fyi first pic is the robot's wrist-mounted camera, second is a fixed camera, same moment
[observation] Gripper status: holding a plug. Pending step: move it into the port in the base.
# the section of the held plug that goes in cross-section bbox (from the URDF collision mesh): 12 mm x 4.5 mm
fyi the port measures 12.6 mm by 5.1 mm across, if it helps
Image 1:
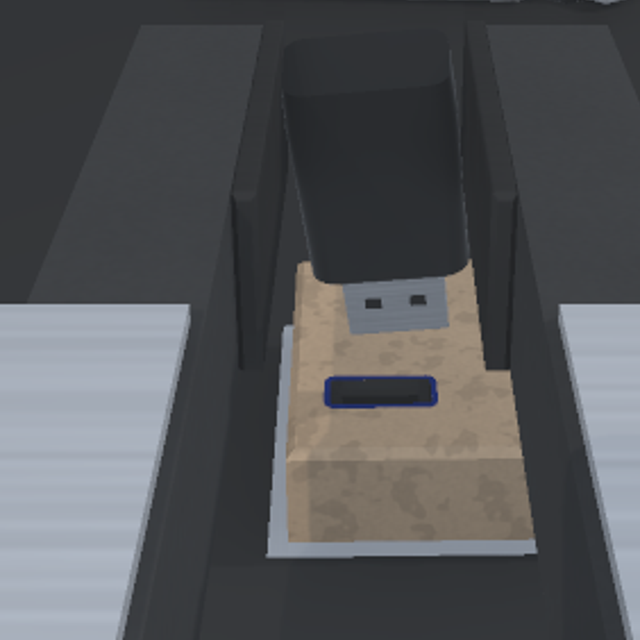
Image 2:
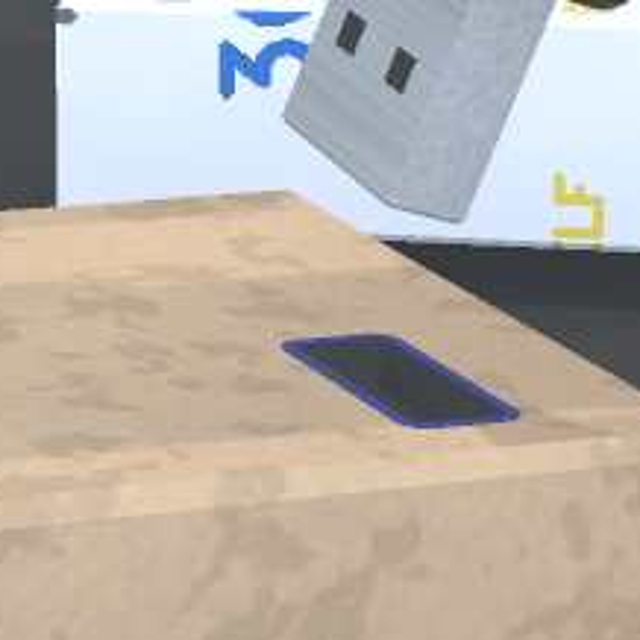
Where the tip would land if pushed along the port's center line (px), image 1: (398, 385)

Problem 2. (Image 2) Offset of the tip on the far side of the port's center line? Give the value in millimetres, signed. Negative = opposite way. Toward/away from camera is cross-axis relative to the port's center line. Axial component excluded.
1

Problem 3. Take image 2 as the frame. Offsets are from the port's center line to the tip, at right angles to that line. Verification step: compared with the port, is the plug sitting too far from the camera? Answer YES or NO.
YES
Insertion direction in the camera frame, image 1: [0.00, 0.91, 0.42]

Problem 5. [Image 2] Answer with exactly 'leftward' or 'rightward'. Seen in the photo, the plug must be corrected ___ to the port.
rightward

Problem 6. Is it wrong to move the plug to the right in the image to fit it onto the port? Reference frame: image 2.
No
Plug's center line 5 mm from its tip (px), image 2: (408, 75)
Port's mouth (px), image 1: (380, 391)
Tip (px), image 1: (399, 318)
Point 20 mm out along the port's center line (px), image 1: (380, 252)
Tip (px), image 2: (369, 172)
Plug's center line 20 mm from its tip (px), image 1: (383, 203)
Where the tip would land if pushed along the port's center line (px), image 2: (352, 368)
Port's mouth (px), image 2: (398, 380)

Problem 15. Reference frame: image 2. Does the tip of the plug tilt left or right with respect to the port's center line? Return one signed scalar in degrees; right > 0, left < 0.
-17

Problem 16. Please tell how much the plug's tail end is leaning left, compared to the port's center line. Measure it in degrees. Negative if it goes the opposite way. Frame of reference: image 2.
-17

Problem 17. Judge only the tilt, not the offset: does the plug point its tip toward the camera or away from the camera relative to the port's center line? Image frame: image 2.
Toward

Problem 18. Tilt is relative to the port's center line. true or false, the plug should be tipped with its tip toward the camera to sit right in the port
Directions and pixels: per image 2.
false
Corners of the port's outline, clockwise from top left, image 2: (292, 346), (382, 338), (509, 415), (416, 424)
